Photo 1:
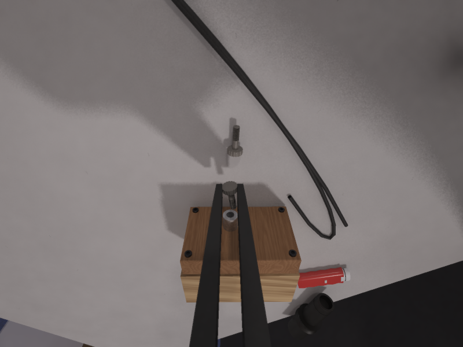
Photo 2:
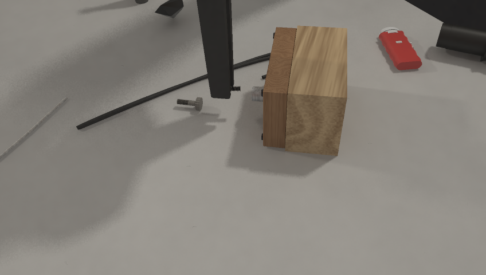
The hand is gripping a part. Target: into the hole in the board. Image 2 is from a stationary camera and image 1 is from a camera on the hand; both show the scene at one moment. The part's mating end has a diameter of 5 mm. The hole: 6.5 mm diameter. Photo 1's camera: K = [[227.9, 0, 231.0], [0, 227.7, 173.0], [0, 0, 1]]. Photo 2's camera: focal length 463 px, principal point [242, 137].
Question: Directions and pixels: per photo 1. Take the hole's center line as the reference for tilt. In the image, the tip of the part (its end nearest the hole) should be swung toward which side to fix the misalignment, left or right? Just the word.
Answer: left
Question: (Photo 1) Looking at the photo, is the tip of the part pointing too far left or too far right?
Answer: It's pointing too far right.
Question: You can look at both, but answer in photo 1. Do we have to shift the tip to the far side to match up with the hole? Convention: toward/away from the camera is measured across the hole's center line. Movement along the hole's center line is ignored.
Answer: Yes
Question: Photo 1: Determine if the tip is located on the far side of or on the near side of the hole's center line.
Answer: Near side
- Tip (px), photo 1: [233, 207]
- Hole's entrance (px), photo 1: [230, 214]
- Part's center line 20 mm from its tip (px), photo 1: [229, 188]
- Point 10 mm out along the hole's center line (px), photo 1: [230, 205]
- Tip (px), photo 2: [240, 88]
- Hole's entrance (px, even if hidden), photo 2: [252, 93]
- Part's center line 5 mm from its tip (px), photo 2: [234, 88]
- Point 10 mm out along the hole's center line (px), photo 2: [240, 92]
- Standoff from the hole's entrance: 10.5 mm
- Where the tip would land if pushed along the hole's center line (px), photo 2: [252, 89]
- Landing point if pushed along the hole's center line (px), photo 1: [233, 216]
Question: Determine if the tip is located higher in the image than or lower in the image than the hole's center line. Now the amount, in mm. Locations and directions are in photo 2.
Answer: Higher, 3.4 mm
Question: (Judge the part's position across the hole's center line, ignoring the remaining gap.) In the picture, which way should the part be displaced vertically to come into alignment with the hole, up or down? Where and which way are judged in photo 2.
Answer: Down
